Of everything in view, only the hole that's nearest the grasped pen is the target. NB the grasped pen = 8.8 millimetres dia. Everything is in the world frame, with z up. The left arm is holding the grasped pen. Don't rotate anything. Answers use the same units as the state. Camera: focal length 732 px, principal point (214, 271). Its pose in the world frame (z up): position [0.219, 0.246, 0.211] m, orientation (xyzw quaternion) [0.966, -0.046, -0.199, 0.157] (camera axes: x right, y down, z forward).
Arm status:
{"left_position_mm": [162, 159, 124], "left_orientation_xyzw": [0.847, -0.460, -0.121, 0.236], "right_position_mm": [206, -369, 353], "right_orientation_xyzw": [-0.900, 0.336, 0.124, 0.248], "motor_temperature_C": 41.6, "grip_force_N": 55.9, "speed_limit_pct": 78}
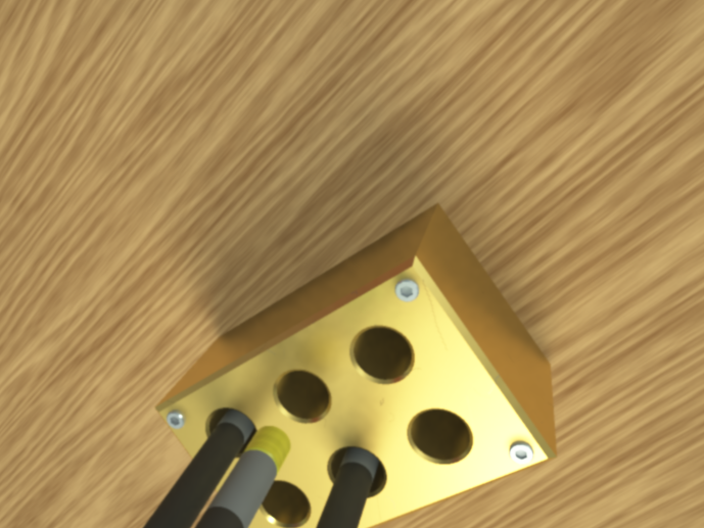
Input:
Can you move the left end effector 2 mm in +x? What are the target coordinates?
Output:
[164, 159, 124]
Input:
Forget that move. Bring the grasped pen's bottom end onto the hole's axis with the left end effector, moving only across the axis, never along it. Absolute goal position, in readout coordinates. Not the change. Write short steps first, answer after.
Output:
Now at [162, 159, 124]
Move by [1, 1, 0]
x: 162 + 1 = 163
y: 159 + 1 = 160
z: 124 + 0 = 124
So: [163, 160, 124]
